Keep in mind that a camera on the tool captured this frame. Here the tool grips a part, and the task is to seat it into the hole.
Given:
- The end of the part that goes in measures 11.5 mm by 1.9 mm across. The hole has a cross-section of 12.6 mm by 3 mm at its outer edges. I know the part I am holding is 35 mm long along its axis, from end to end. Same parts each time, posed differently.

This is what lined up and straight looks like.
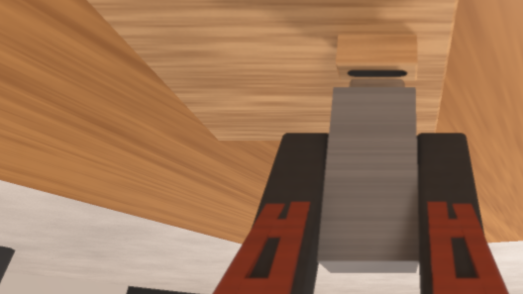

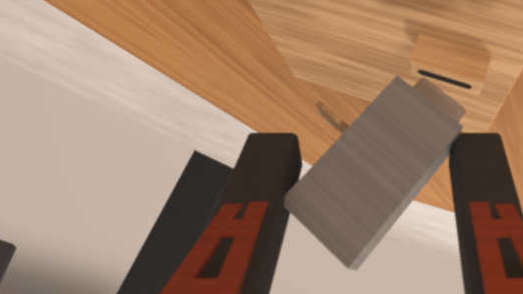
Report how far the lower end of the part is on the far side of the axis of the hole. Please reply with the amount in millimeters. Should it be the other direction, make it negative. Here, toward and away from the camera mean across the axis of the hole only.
-7
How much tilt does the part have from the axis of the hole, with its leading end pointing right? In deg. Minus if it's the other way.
+21
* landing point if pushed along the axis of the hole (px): (452, 67)
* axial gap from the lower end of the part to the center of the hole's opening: 6 mm

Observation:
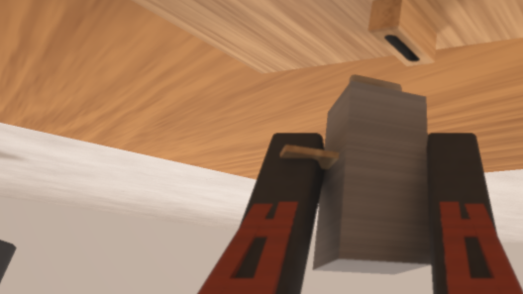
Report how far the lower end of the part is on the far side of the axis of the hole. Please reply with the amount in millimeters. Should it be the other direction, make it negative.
+3
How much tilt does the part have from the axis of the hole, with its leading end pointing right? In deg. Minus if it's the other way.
-5
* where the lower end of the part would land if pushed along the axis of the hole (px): (380, 52)
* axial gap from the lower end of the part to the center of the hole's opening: 7 mm

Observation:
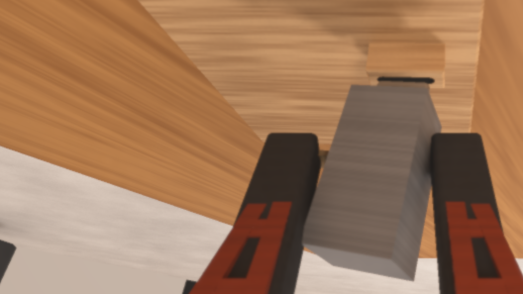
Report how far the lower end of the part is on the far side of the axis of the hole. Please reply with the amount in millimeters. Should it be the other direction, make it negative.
-3
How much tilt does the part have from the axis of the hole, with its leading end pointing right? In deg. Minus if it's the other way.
+8
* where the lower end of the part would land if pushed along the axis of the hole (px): (404, 73)
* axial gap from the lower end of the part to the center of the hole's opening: 3 mm

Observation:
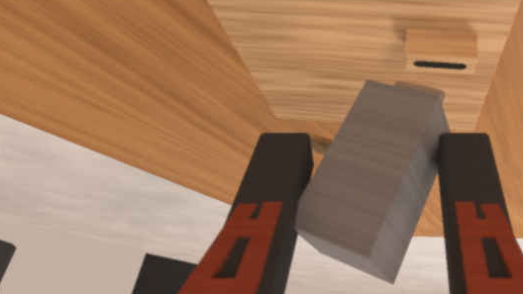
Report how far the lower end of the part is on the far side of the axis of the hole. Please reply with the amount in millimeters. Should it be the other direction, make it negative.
-9
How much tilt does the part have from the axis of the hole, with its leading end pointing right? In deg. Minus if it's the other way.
+19
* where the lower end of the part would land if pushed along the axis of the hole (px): (422, 44)
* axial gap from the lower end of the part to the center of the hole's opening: 11 mm

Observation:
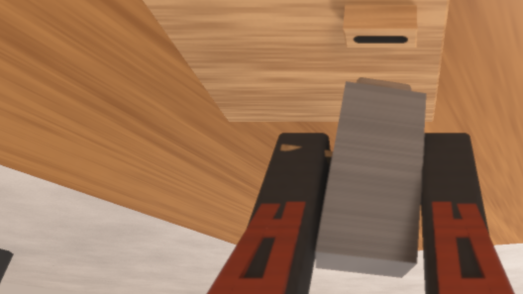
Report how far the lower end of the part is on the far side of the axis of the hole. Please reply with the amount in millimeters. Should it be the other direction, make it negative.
-2
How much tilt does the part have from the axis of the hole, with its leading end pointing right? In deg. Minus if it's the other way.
+5
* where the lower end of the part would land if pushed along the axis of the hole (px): (385, 33)
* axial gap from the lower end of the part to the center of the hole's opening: 13 mm

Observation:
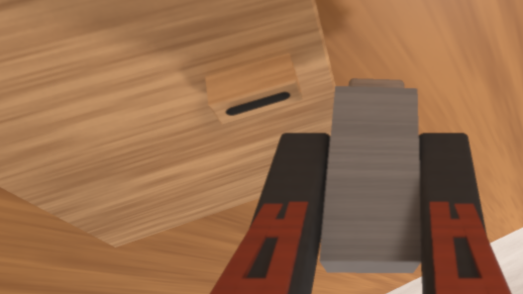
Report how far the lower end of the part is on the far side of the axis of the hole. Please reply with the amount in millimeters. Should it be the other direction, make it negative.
+2
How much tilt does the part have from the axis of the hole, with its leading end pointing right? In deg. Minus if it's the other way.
+20
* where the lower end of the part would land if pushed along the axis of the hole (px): (373, 73)
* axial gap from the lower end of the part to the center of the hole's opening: 2 mm

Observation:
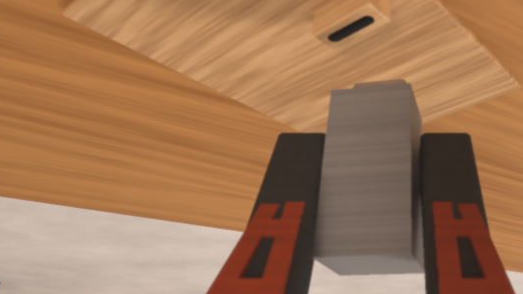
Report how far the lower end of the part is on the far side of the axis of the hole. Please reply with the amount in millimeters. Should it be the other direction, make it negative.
+3
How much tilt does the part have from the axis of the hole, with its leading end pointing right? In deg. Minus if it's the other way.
+2
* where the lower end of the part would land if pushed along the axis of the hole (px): (380, 39)
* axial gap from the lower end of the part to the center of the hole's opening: 12 mm
